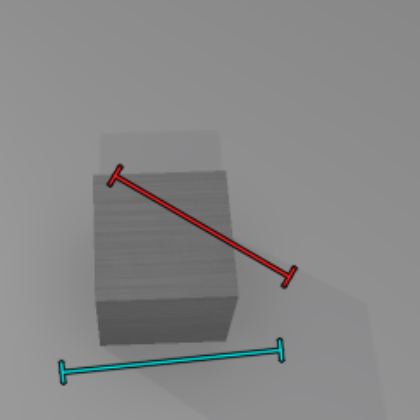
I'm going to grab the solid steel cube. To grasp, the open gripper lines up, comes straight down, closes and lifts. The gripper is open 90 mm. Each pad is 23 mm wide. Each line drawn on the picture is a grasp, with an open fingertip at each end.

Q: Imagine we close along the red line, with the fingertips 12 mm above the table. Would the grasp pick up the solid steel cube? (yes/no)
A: no
